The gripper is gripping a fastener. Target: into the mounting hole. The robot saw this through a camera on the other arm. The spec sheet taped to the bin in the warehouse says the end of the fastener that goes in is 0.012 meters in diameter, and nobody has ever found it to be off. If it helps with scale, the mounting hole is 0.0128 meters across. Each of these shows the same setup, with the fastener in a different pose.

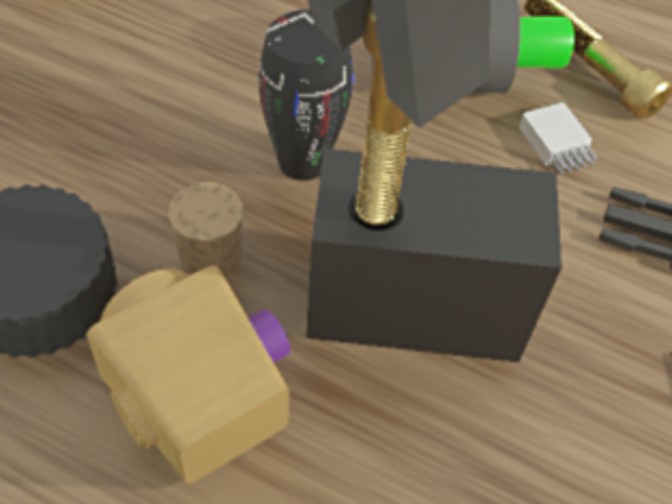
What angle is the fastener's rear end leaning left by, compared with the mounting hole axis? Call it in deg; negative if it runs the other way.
0
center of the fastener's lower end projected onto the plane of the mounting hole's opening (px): (376, 209)
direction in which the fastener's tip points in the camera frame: [-0.04, 0.57, 0.82]

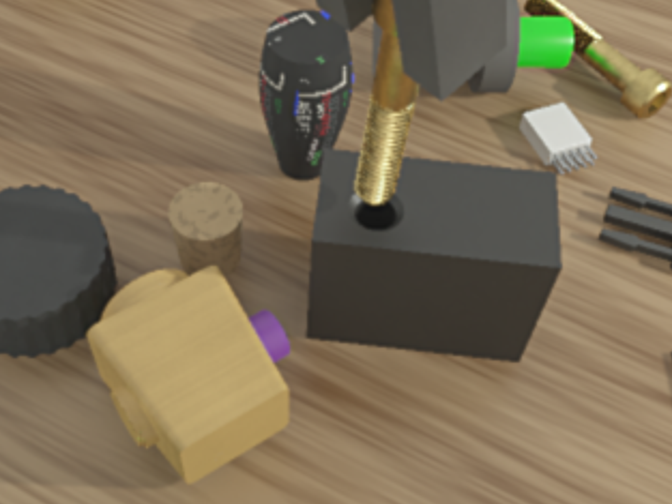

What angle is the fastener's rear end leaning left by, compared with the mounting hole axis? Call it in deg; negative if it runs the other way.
-2
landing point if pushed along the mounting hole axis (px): (372, 205)
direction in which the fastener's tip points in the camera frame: [-0.08, 0.56, 0.83]

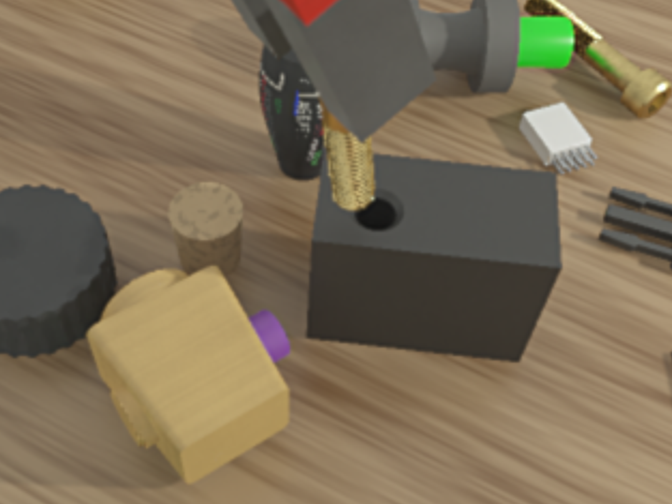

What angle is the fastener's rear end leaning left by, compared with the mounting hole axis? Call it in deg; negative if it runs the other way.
6
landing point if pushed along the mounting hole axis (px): (350, 223)
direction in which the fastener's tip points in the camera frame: [0.09, 0.43, 0.90]

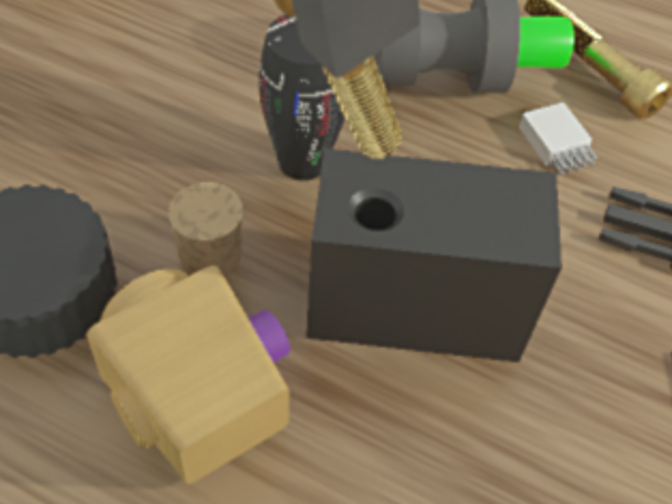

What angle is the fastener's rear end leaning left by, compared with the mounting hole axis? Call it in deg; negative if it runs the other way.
16
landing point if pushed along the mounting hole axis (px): (370, 211)
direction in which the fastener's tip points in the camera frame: [0.27, 0.37, 0.89]
